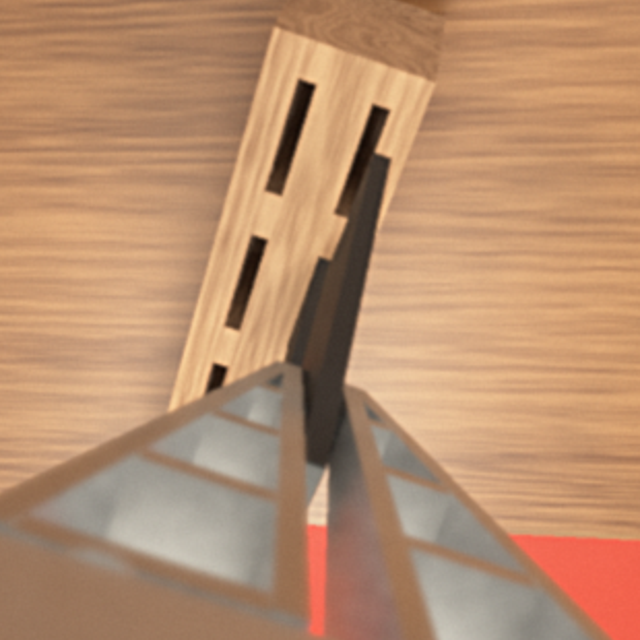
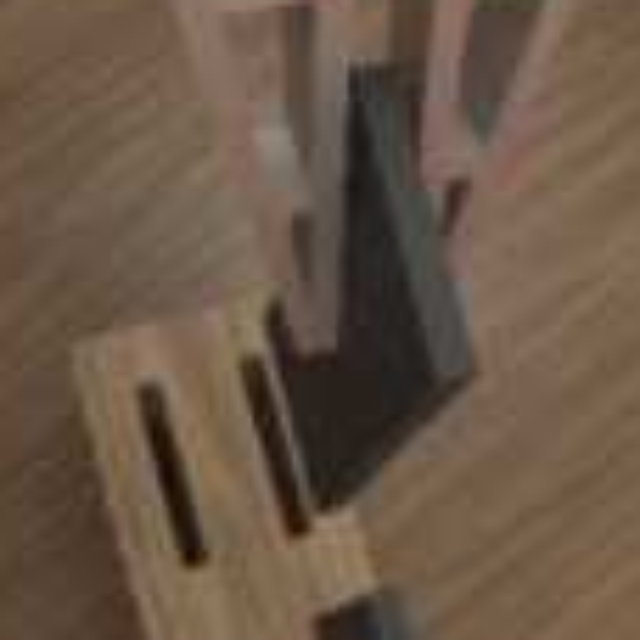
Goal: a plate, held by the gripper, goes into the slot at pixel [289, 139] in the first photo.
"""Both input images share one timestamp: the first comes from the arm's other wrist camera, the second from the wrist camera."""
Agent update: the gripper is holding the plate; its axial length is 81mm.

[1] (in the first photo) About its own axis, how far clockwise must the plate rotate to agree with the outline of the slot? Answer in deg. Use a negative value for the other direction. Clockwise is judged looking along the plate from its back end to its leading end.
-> -1

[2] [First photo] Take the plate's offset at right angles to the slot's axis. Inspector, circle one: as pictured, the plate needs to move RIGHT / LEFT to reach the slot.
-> Left

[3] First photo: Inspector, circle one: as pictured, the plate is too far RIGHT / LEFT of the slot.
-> Right

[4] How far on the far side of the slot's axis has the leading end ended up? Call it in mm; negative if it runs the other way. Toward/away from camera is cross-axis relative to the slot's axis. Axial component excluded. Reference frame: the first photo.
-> 0.2
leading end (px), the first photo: (359, 212)
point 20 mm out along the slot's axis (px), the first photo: (271, 188)
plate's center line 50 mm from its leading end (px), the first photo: (319, 378)
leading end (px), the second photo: (301, 416)
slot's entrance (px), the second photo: (170, 474)
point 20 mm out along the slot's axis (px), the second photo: (174, 450)
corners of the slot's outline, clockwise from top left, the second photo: (132, 386), (159, 379), (210, 563), (183, 570)
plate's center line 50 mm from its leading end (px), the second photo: (356, 318)
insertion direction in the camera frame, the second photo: [-0.22, 0.16, 0.96]
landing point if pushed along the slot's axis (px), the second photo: (287, 441)
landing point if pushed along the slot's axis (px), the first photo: (370, 165)

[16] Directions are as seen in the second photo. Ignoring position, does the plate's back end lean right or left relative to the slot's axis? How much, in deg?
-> 0°
